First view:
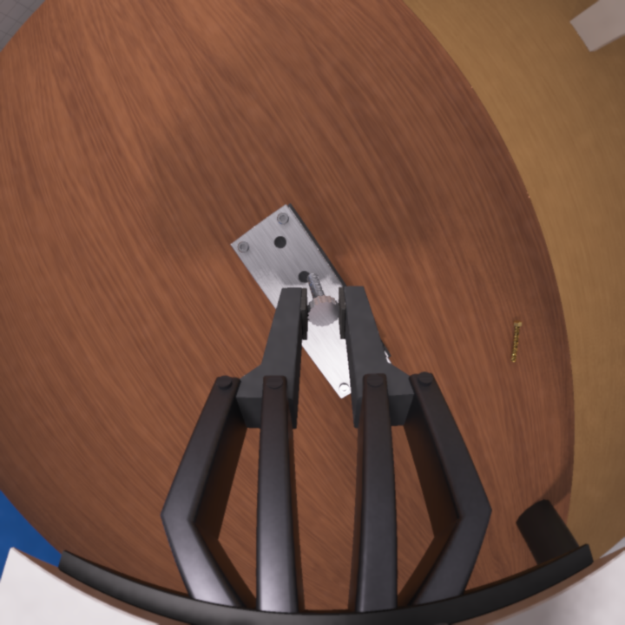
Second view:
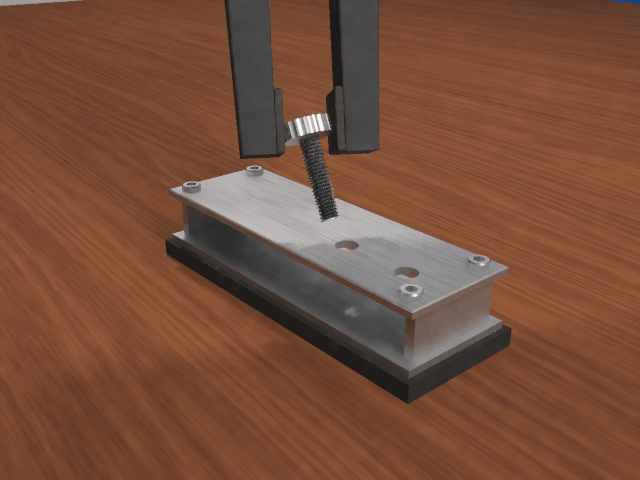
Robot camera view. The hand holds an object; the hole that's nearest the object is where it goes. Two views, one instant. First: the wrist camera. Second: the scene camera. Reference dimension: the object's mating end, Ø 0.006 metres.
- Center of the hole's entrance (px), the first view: [304, 277]
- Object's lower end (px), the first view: [312, 278]
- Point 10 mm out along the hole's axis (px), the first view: [303, 279]
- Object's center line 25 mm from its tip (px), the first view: [323, 310]
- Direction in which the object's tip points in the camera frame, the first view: [-0.18, -0.66, 0.73]
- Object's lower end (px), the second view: [330, 220]
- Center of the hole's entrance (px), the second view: [346, 245]
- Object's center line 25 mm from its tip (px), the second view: [307, 131]
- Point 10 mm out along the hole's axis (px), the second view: [347, 211]
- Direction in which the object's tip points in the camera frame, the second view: [0.26, 0.97, -0.05]
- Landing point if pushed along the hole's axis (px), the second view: [330, 247]
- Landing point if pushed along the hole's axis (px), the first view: [313, 276]

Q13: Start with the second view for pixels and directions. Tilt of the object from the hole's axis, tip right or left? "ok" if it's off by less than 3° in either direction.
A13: Right

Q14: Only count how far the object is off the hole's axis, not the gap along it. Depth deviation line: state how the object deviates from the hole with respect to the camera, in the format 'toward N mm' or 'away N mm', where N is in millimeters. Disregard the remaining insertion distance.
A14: toward 1.3 mm

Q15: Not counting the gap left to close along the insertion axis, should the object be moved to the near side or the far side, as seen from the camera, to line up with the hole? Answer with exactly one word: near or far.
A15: far

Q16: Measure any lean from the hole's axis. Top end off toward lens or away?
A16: away

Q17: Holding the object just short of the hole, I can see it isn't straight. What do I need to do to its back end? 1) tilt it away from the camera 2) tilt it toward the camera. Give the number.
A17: 2

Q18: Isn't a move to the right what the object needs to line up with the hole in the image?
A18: Yes

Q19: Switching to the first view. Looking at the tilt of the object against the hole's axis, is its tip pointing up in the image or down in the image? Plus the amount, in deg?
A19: Up, 27°

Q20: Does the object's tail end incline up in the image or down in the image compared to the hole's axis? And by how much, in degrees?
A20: Down, 27°
